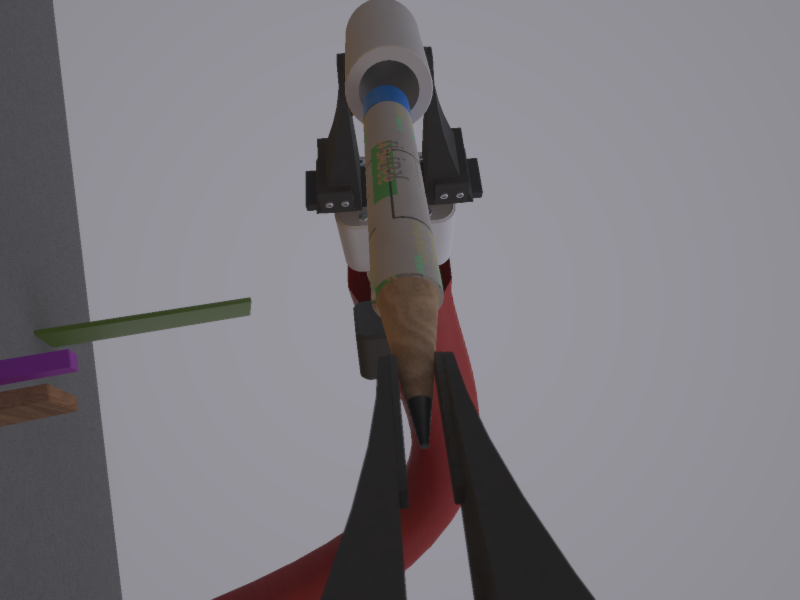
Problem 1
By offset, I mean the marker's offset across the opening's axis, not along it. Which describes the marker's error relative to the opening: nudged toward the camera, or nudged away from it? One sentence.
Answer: It's nudged away from the camera.

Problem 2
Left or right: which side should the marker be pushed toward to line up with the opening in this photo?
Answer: right

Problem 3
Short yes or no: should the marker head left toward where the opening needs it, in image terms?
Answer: No

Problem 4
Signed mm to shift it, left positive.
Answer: -1.9 mm
